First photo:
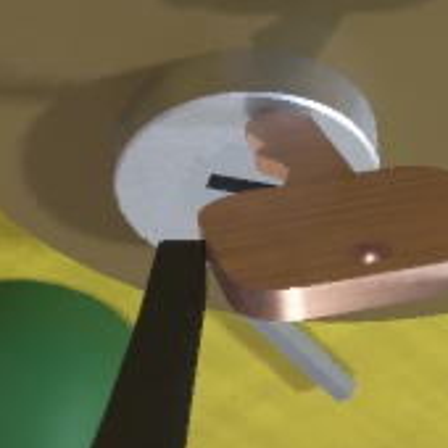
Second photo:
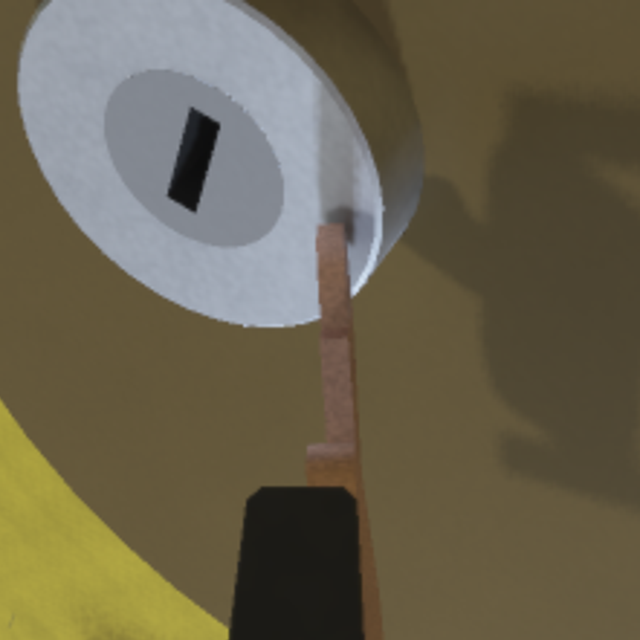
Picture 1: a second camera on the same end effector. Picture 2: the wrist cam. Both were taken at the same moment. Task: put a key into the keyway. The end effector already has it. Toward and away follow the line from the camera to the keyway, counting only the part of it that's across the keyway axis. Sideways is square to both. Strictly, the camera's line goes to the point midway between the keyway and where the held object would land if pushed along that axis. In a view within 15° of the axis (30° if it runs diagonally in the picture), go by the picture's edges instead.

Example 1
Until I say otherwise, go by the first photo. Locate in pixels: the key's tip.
(266, 121)
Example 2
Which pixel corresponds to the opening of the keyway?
(247, 187)
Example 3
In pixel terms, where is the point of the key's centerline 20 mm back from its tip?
(309, 182)
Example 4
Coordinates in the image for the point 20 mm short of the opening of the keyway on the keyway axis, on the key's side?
(253, 332)
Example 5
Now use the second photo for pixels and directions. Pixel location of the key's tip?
(332, 235)
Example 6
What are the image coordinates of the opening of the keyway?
(193, 160)
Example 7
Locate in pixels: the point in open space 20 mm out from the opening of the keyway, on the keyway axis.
(41, 334)
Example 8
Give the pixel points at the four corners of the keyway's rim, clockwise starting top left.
(190, 105), (221, 123), (196, 213), (166, 196)
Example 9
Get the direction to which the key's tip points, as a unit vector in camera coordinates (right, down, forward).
[-0.05, -0.87, 0.48]
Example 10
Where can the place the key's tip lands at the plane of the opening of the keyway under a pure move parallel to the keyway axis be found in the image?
(337, 228)
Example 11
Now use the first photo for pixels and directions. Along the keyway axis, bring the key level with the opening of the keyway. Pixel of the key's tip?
(265, 115)
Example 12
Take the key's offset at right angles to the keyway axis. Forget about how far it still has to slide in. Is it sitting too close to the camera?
Yes
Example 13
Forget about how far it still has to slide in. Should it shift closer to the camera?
No
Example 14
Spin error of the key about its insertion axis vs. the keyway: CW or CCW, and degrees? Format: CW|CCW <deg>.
CCW 19
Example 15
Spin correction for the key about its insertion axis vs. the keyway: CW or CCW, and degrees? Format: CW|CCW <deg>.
CW 19
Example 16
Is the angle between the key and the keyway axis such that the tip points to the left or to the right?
Left
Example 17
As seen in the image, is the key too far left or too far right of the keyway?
Too far right
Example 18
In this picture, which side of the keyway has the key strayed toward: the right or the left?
It has strayed toward the right.
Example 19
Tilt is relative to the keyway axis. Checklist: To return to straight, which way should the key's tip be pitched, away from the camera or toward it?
The tip should be pitched 29° toward the camera.
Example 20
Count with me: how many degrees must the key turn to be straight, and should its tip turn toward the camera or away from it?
29 degrees, toward the camera.
